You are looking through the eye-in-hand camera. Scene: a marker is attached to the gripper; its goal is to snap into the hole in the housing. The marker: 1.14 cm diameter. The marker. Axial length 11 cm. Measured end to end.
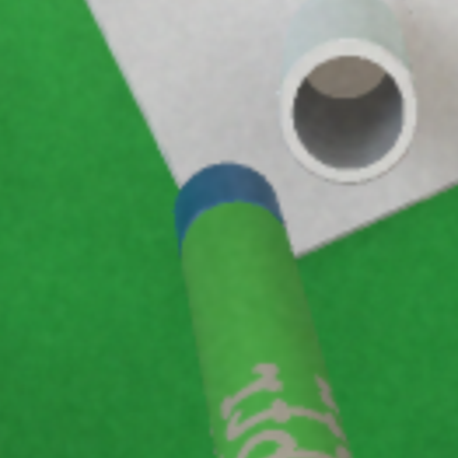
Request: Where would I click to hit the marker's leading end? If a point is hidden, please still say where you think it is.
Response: x=225, y=209
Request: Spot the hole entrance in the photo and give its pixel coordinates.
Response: x=348, y=113
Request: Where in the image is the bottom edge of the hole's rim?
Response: x=348, y=170
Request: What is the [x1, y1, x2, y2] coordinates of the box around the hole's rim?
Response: [292, 55, 404, 170]
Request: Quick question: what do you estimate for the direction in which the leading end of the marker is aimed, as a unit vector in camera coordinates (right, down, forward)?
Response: [-0.15, -0.60, 0.79]
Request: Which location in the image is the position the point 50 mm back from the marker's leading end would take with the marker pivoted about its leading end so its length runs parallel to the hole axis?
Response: x=197, y=344
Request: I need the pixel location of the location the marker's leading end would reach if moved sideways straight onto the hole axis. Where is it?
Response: x=348, y=118
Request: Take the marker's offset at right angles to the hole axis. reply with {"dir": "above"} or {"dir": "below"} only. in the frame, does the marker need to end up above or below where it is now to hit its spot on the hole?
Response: {"dir": "above"}
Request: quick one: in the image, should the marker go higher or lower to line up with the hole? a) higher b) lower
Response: a
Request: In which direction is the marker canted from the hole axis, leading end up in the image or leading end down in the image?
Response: Up
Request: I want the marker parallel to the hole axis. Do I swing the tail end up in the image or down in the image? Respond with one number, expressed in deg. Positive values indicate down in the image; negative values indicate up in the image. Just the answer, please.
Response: -11.3
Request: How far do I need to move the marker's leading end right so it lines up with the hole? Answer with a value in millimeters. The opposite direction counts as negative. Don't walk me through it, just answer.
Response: 13.3
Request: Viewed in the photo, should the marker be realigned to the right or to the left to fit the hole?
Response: Right
